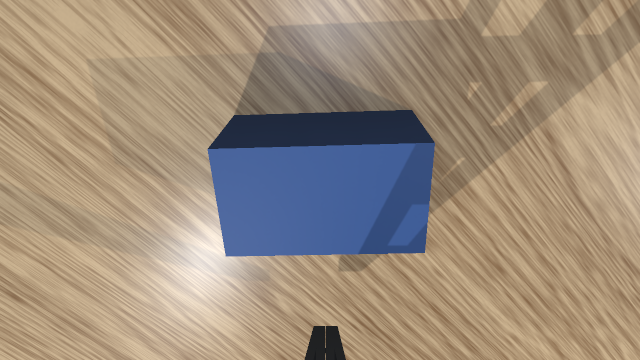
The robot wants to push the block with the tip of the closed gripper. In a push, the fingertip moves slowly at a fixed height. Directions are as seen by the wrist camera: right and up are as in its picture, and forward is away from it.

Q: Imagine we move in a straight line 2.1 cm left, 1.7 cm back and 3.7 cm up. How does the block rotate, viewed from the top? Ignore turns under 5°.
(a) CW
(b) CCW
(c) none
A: a

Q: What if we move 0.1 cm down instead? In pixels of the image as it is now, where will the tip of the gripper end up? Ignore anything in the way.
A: (325, 336)
